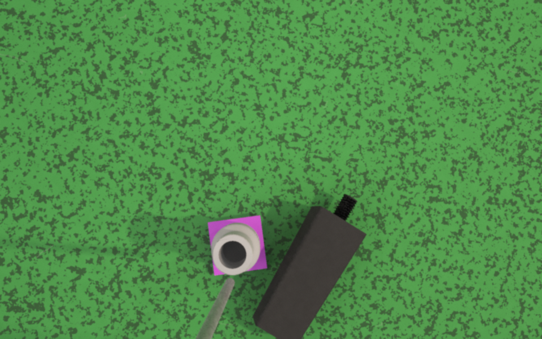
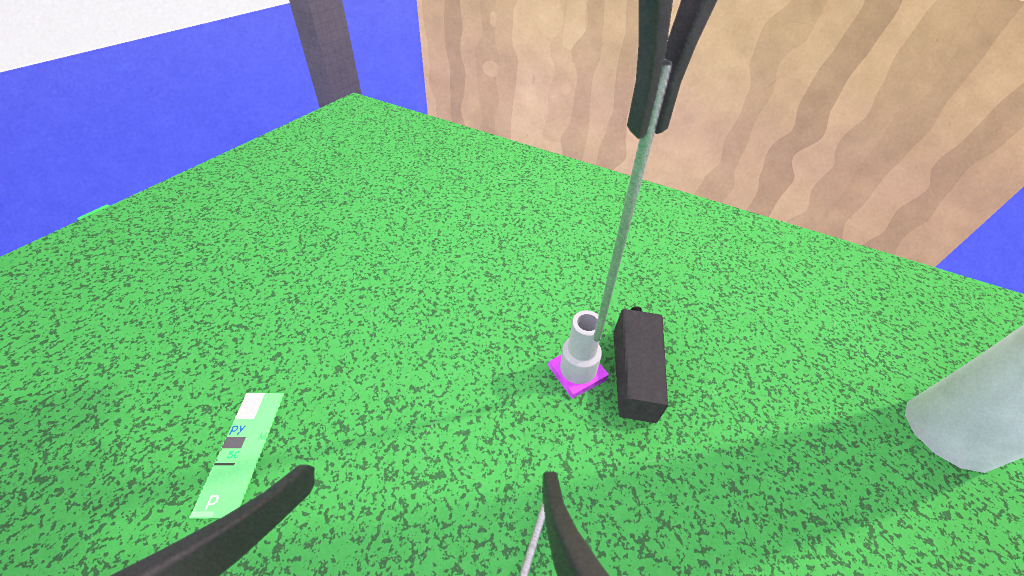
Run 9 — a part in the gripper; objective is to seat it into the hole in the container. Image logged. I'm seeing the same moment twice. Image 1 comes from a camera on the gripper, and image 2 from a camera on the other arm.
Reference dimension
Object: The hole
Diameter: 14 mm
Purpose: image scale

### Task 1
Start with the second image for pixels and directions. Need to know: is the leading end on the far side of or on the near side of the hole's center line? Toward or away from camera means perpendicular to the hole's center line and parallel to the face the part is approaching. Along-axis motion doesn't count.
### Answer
near side

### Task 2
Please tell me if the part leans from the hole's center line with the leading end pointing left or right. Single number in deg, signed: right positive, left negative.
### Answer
0.0

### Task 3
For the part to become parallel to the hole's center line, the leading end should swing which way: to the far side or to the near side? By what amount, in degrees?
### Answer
near side, 3.5 degrees
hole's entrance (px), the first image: [232, 254]
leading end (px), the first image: [230, 282]
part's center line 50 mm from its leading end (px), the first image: [218, 307]
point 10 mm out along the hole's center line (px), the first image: [231, 256]
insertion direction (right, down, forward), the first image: [-0.02, 0.06, 1.00]
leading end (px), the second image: [596, 338]
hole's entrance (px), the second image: [587, 322]
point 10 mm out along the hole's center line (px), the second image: [589, 313]
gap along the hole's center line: 0.5 mm
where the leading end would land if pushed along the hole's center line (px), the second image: [596, 338]
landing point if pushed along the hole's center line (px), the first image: [230, 282]

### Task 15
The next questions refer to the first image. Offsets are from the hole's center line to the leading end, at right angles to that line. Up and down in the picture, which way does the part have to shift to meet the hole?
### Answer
Up

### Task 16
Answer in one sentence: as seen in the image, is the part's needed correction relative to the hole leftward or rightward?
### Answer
Its needed correction is rightward.

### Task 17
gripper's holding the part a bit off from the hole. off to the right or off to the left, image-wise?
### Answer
to the left
